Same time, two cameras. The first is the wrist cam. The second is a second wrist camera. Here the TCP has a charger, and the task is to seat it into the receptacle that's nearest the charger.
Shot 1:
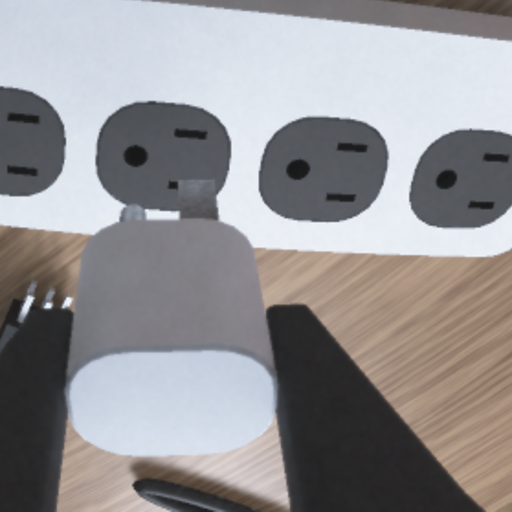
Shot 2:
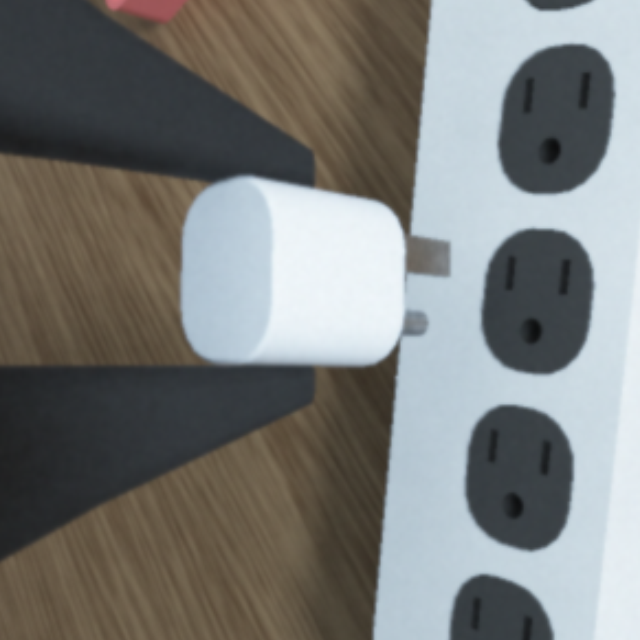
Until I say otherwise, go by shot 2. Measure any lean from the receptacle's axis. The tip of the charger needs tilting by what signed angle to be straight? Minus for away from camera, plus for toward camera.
+1.8°

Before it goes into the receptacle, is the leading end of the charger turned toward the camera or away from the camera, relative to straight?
away

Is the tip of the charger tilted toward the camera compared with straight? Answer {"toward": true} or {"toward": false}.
{"toward": false}

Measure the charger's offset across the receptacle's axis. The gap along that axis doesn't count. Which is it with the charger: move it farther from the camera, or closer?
Move it closer to the camera, 5 mm.

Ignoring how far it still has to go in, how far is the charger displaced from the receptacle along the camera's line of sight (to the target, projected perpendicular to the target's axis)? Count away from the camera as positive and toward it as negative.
+5 mm

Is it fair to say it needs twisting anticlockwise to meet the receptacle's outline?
No

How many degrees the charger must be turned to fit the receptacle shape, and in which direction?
7.0° clockwise

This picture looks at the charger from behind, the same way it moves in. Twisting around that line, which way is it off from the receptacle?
Counterclockwise.
